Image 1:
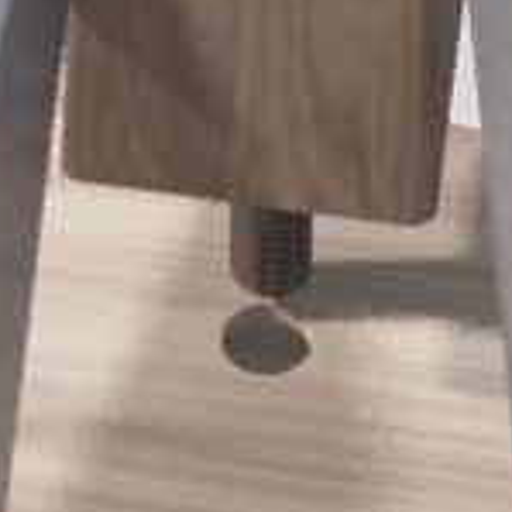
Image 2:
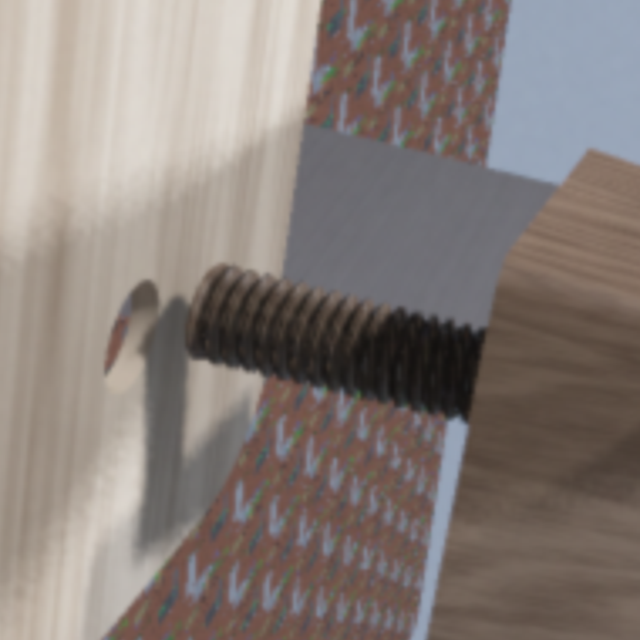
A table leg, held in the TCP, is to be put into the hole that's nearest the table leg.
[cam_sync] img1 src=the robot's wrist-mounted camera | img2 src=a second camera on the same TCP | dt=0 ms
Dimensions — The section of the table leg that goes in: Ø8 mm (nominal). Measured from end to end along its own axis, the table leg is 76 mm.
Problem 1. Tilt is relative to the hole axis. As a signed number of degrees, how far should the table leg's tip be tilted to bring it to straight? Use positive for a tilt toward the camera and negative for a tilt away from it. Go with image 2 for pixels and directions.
+1.6°

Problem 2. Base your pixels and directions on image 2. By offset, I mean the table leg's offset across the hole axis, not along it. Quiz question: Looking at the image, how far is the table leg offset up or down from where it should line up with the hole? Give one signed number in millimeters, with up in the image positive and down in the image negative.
+3.1 mm

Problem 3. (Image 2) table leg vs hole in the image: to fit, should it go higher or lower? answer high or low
low

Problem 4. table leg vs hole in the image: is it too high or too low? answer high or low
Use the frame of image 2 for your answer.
high

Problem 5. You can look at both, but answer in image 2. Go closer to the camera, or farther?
Closer.
